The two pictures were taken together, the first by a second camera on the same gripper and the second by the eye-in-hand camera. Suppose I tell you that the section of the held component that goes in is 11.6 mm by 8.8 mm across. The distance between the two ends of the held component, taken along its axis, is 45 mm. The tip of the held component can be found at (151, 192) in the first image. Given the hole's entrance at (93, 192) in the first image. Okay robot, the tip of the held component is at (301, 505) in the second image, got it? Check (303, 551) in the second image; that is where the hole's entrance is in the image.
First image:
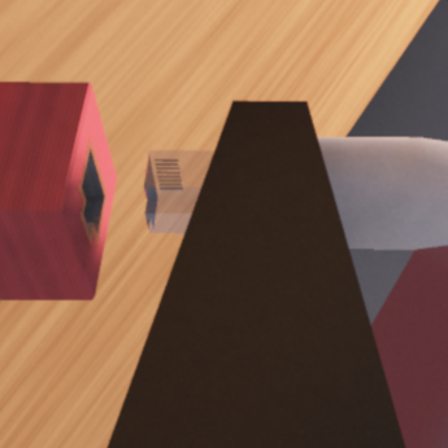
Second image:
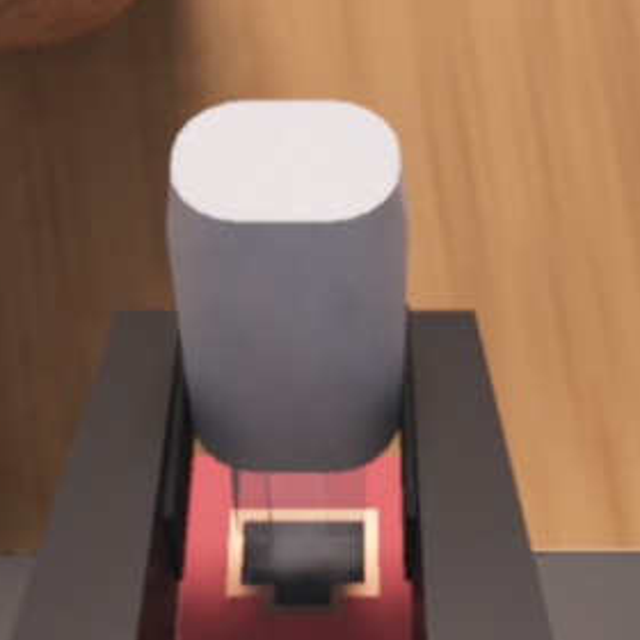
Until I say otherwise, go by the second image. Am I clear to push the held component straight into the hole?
Yes. It's lined up and straight, so guide it straight in.
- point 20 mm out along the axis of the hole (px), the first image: (229, 192)
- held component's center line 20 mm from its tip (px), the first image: (287, 193)
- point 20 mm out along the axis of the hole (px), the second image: (296, 434)
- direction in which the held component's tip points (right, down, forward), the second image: [0.00, 0.67, 0.74]
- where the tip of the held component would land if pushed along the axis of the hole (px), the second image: (303, 551)
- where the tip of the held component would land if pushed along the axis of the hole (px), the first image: (93, 192)
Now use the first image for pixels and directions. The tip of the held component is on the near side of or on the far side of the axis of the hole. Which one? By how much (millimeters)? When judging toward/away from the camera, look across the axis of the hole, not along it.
0.0 mm
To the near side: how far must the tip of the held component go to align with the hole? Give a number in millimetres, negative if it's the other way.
0.0
